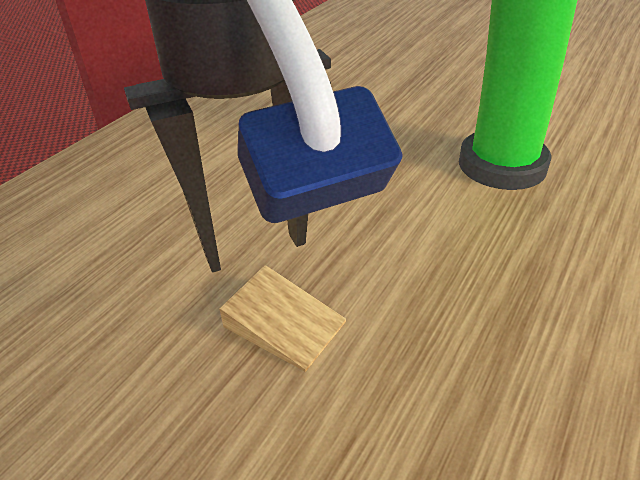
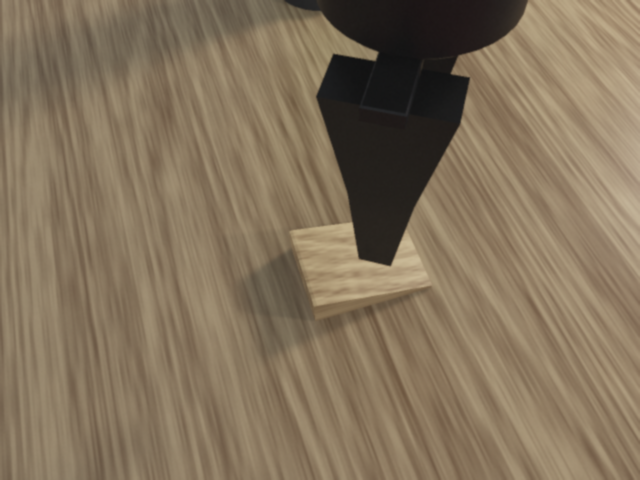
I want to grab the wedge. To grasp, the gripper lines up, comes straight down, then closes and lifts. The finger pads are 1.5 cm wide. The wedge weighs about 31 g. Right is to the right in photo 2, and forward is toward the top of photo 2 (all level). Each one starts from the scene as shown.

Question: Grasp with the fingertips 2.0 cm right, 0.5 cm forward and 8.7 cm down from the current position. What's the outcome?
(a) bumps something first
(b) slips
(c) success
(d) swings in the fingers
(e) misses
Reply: b

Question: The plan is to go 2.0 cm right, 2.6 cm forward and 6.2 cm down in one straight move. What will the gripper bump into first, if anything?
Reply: Nothing
